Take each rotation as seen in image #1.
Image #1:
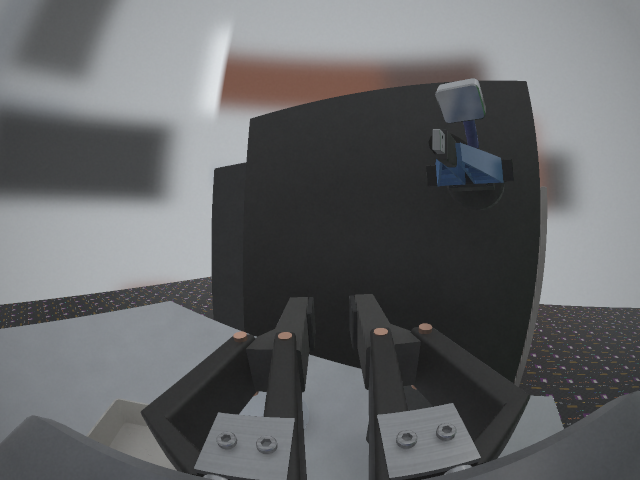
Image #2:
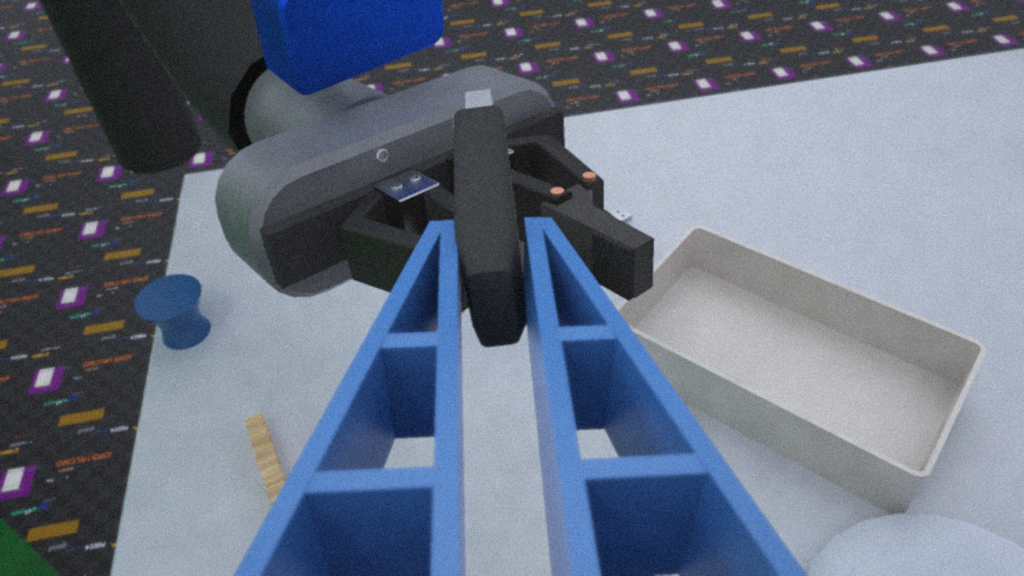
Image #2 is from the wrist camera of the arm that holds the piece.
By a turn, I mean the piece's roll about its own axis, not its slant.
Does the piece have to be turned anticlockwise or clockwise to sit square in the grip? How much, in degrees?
7° anticlockwise

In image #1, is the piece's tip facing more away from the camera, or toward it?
Toward
